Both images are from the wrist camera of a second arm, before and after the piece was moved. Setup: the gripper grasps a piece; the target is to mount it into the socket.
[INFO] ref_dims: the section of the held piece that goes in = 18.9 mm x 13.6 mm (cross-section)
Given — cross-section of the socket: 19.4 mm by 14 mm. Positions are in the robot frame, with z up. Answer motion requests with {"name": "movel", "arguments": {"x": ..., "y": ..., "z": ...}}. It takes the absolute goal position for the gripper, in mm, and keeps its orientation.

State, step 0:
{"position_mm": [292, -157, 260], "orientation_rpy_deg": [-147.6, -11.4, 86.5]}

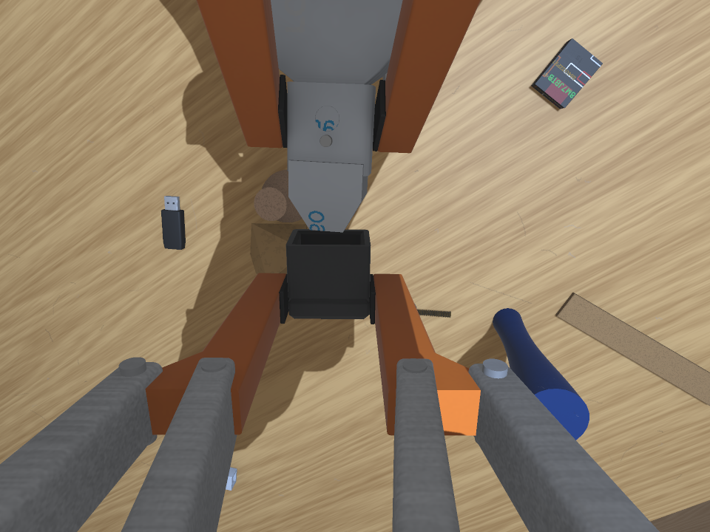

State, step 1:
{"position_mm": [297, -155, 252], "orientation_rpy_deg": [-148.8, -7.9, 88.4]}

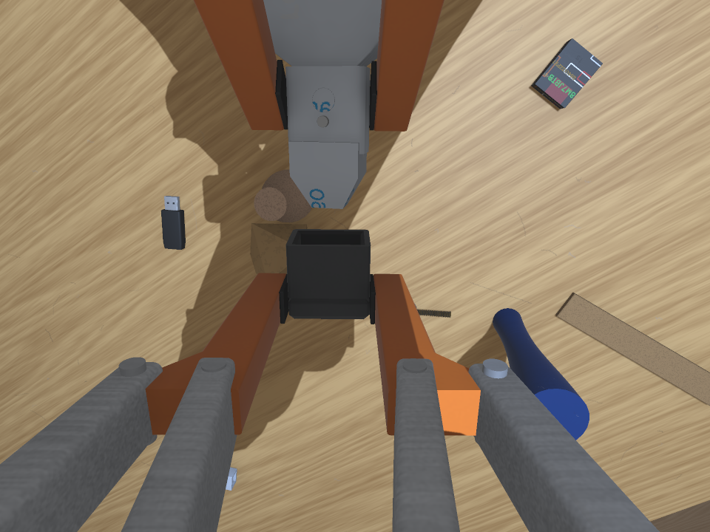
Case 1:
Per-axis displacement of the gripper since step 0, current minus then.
[5, 2, -8]

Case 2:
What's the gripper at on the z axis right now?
252

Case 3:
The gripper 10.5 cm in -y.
{"name": "movel", "arguments": {"x": 297, "y": -260, "z": 252}}
